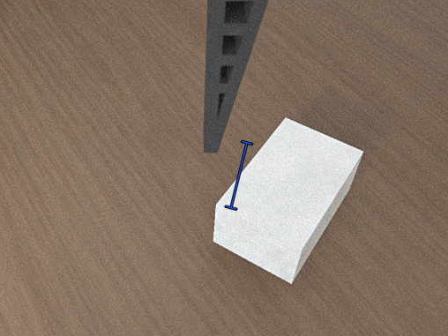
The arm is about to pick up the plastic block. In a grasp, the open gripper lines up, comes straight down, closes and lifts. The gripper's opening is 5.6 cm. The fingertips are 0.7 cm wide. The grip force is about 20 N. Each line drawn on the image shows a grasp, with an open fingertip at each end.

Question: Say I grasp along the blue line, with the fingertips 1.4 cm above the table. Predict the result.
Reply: A finger hits the plastic block on the way in.
